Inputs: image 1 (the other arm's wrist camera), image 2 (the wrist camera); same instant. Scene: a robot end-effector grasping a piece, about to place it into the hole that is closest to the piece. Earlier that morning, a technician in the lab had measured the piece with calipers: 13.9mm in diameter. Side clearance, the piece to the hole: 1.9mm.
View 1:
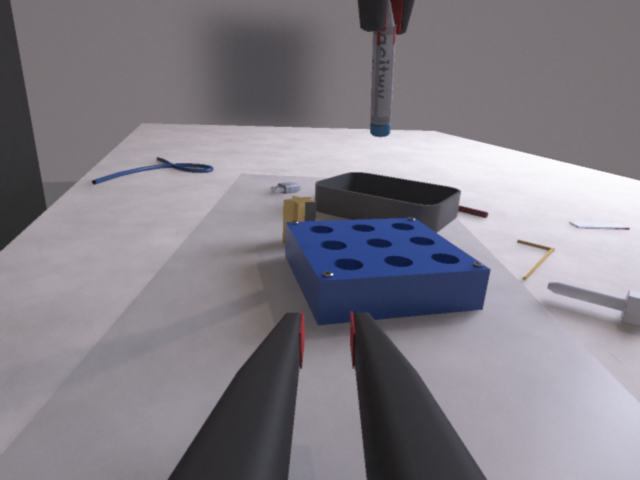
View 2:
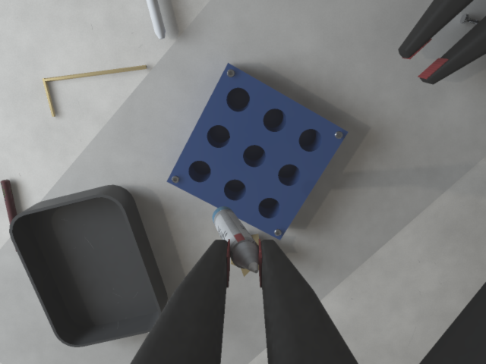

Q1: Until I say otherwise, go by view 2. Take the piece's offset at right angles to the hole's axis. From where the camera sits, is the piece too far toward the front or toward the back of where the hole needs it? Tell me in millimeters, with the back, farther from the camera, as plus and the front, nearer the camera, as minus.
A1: -2.4 mm
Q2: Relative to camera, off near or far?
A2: Near
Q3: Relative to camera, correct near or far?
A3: Far
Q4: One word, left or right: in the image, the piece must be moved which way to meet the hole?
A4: right
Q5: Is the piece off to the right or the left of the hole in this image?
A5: The left
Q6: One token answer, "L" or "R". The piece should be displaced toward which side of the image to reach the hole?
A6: R
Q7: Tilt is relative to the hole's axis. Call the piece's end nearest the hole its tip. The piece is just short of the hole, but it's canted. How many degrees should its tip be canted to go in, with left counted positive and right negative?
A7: -11°
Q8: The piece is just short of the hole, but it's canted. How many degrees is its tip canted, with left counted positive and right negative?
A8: +11°
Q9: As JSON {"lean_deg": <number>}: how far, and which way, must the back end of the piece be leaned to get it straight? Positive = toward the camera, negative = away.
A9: {"lean_deg": -8}
